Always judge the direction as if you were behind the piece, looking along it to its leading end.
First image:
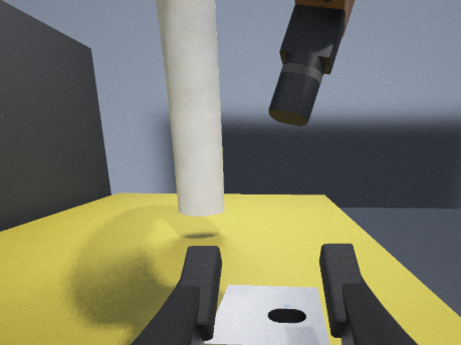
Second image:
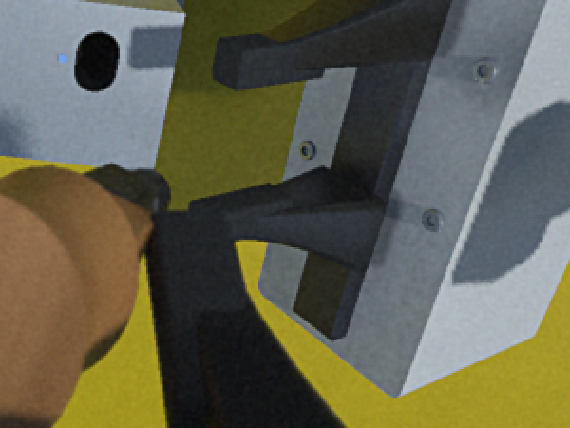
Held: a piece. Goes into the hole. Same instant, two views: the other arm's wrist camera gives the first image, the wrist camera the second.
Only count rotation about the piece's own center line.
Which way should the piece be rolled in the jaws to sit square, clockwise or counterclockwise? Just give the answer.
Counterclockwise
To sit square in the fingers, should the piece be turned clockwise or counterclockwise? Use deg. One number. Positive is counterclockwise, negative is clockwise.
24
